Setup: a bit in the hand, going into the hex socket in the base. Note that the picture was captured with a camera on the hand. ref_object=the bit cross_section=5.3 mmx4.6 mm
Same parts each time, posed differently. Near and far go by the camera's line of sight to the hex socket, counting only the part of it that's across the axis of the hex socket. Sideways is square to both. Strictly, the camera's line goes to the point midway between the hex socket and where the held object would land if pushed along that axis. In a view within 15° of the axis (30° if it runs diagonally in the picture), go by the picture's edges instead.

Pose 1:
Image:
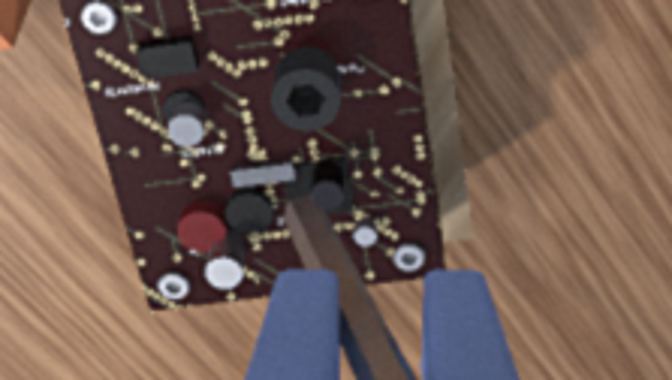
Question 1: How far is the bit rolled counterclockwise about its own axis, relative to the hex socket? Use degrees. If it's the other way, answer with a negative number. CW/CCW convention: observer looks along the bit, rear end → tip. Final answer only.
3
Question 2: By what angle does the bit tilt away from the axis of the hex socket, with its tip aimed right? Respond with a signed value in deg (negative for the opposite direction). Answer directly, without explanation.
-10
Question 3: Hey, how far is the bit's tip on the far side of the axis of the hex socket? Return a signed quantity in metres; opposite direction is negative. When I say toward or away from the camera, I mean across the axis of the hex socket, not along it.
0.0040
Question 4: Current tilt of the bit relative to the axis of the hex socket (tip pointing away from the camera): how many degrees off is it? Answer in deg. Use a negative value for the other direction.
15
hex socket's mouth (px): [305, 100]
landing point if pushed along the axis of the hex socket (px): [309, 125]
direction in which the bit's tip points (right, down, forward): [-0.21, -0.30, 0.93]

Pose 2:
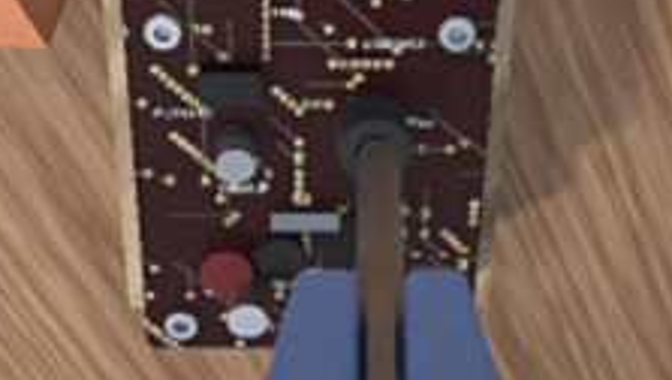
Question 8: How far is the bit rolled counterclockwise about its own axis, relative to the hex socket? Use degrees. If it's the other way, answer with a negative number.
1
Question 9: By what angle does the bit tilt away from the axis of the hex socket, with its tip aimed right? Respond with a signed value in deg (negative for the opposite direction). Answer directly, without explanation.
2
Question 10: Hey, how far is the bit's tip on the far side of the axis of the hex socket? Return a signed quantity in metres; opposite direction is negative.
-0.0035
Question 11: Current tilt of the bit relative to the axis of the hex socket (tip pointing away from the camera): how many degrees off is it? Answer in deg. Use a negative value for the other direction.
1
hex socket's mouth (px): [375, 152]
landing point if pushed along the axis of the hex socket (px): [376, 129]
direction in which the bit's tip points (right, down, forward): [0.00, -0.52, 0.86]

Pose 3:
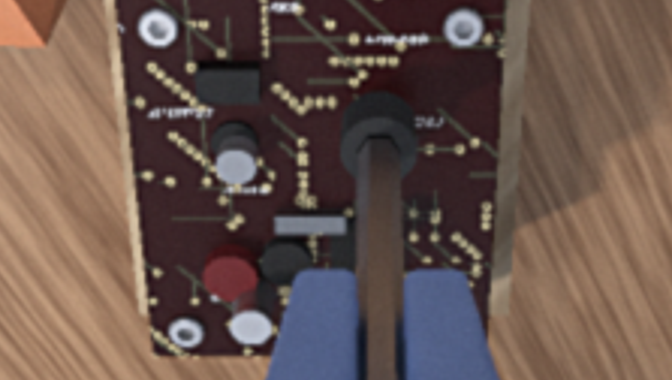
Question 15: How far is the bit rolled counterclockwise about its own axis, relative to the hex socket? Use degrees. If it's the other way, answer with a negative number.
0
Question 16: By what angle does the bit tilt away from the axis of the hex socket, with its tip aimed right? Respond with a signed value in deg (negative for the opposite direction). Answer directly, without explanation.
0
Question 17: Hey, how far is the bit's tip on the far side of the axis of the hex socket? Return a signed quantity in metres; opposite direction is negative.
0.0000
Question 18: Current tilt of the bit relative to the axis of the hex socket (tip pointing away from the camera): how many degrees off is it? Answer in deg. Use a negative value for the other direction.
0
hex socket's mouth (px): [378, 152]
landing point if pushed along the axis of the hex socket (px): [378, 152]
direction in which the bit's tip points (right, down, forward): [0.00, -0.52, 0.86]

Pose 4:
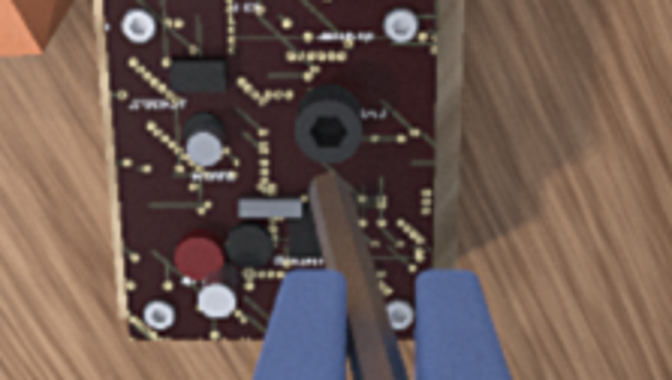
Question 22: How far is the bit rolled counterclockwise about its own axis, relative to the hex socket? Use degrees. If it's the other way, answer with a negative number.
17
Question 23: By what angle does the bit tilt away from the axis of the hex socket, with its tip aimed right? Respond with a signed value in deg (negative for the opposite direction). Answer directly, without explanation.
-8
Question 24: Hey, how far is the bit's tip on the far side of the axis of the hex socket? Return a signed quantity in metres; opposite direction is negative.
-0.0012
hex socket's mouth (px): [328, 132]
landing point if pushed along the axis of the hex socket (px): [333, 125]
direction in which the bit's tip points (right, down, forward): [-0.14, -0.39, 0.91]

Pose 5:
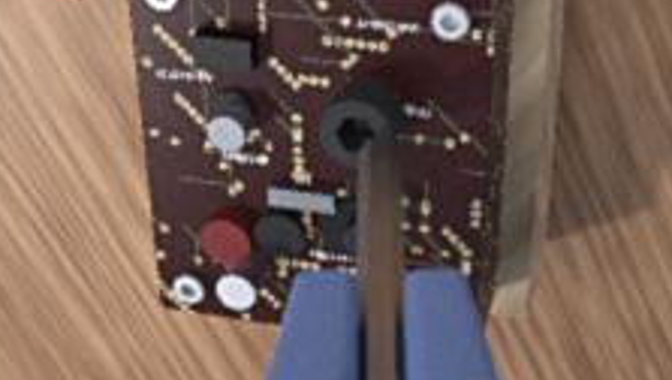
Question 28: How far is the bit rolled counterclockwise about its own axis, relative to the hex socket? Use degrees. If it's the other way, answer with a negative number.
0
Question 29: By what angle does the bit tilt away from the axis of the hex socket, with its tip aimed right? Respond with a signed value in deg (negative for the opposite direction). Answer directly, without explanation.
-13
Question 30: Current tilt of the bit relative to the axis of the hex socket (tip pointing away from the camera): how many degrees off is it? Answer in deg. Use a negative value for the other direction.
6
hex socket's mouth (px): [355, 135]
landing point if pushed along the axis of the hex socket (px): [381, 147]
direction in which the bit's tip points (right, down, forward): [0.00, -0.52, 0.86]

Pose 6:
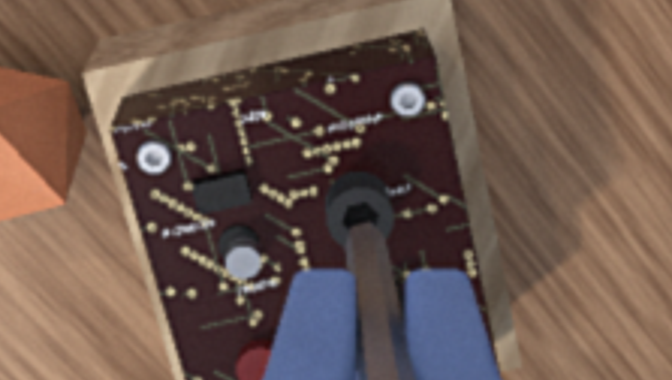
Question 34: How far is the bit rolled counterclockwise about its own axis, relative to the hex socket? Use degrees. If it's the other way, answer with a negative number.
2
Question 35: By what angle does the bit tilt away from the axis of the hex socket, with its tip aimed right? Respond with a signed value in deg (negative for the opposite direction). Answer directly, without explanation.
0
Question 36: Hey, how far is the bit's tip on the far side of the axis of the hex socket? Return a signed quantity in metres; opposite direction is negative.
-0.0052
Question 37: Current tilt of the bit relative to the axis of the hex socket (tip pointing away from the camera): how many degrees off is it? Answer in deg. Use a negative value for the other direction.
9
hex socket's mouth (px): [360, 219]
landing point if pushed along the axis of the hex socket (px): [355, 186]
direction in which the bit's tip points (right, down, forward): [-0.04, -0.20, 0.98]

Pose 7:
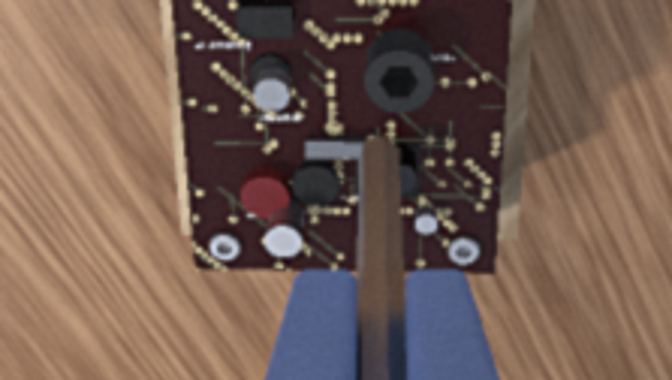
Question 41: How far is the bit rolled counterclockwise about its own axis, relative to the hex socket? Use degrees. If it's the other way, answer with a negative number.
17
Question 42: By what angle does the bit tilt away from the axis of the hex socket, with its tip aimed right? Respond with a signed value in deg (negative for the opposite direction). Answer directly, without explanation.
-2
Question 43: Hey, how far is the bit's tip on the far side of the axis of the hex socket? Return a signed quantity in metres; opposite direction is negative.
-0.0018
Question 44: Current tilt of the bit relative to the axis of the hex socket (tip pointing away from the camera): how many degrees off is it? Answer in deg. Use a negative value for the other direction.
1
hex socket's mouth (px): [399, 82]
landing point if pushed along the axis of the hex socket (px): [382, 70]
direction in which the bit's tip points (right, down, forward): [0.00, -0.52, 0.86]

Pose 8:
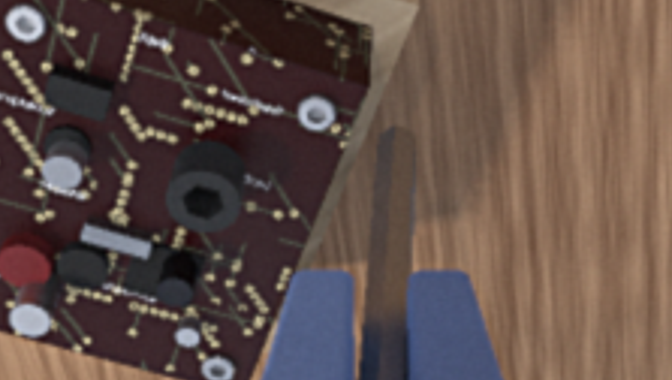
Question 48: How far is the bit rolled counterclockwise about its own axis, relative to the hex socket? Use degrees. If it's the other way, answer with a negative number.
-3
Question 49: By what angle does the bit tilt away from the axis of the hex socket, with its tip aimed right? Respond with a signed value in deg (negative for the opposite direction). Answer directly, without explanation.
2
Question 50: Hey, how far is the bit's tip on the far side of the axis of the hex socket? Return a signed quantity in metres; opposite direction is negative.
-0.0133
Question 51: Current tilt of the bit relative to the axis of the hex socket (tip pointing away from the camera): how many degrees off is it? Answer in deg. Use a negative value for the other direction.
1
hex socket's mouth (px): [203, 202]
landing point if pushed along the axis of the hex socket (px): [397, 140]
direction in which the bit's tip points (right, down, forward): [0.05, -0.56, 0.83]
